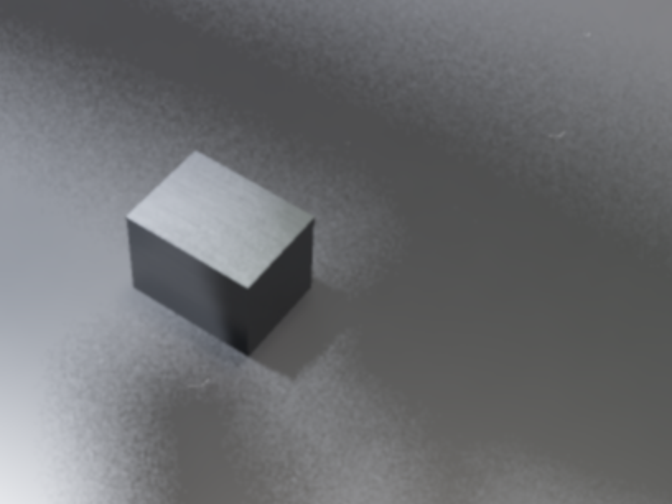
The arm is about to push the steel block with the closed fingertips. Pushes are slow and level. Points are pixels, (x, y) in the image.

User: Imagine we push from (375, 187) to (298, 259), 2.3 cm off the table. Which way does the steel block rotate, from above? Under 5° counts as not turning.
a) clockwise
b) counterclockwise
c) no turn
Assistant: a
